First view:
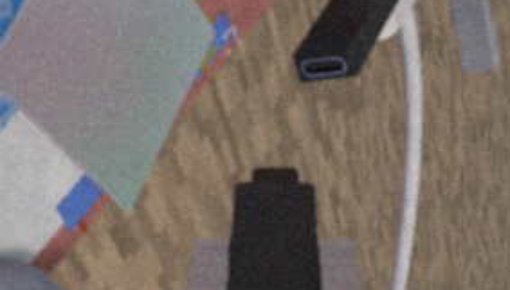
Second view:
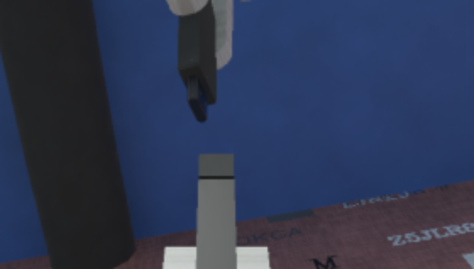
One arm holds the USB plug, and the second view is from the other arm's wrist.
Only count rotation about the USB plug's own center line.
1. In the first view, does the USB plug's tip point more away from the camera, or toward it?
Away
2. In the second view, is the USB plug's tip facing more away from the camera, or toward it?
Toward
